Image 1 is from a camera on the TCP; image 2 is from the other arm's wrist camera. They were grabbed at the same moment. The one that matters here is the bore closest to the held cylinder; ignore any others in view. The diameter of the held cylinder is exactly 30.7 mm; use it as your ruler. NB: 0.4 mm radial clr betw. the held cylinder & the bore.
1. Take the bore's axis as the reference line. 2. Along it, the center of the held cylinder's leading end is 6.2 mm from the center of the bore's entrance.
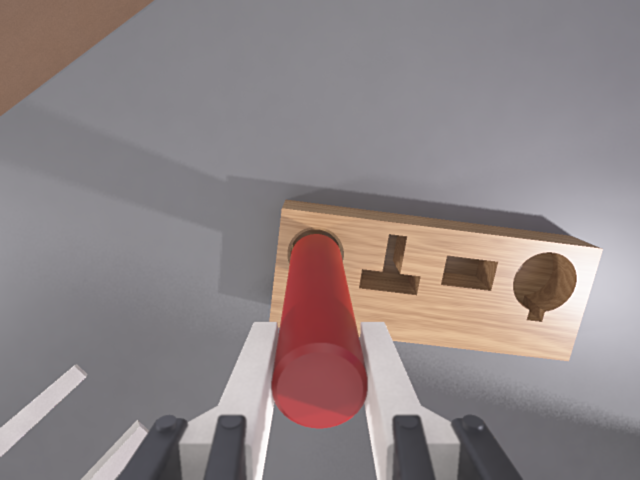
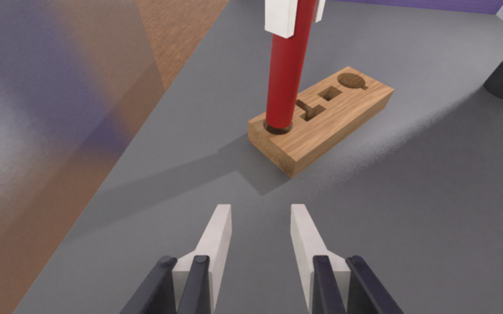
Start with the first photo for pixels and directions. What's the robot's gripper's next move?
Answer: It's lined up and straight, so guide it straight in.
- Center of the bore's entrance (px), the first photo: [315, 254]
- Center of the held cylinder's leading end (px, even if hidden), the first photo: [316, 257]
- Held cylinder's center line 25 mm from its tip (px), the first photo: [316, 271]
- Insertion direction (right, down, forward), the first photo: [0.00, -0.24, 0.97]
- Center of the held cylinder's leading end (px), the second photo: [278, 120]
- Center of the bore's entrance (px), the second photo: [277, 124]
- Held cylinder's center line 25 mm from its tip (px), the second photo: [281, 103]
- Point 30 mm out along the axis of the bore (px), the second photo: [280, 104]
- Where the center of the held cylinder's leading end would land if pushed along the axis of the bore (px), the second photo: [278, 124]
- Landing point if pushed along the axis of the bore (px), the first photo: [316, 254]
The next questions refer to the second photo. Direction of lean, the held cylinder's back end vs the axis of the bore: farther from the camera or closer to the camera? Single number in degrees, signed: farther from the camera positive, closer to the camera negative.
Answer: 0
